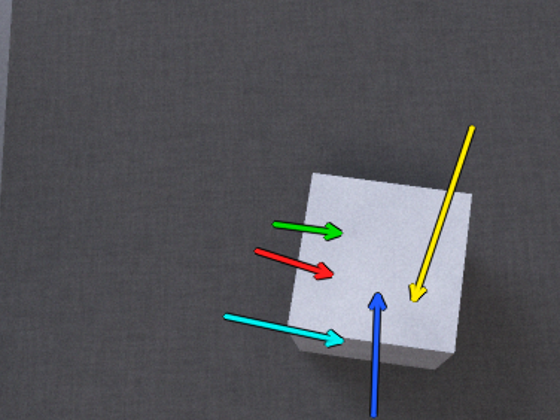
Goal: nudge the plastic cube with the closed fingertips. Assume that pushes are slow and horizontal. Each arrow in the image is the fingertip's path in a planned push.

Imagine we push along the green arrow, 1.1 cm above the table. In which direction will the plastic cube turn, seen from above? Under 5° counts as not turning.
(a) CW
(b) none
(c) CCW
a
